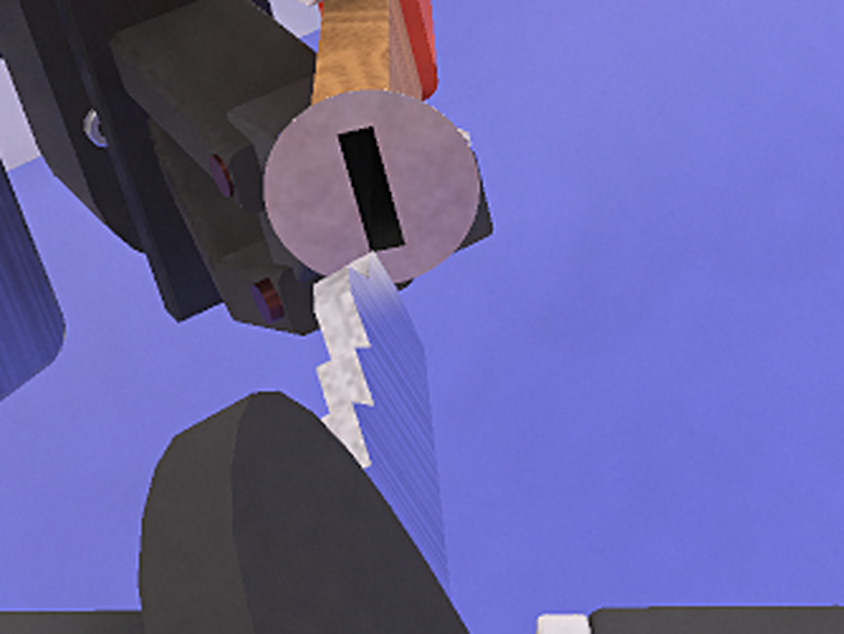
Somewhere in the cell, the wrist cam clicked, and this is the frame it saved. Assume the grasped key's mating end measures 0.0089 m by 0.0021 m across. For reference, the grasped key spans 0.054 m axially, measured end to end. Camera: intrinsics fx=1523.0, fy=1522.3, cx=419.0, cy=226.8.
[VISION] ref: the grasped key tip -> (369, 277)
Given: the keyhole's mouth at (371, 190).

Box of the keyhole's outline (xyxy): [336, 125, 405, 252]
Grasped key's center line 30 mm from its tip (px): (375, 537)
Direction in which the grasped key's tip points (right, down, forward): [-0.04, -0.32, 0.95]
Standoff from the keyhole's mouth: 16 mm
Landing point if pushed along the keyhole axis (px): (371, 168)
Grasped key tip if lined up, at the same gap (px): (369, 302)
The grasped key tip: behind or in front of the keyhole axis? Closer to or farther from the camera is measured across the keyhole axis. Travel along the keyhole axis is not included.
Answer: In front
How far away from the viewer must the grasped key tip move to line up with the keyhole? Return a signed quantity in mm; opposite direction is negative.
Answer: 2
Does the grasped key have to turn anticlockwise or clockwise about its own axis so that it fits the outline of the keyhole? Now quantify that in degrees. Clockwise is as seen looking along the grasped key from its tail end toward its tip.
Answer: Clockwise, 16 degrees
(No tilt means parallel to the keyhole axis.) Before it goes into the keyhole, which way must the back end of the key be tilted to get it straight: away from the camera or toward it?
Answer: The back end must be tilted 8° away from the camera.
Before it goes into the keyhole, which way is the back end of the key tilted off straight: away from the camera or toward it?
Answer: The back end is tilted 8° toward the camera.
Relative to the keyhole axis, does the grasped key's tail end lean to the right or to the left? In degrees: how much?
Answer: Right, 1 degree
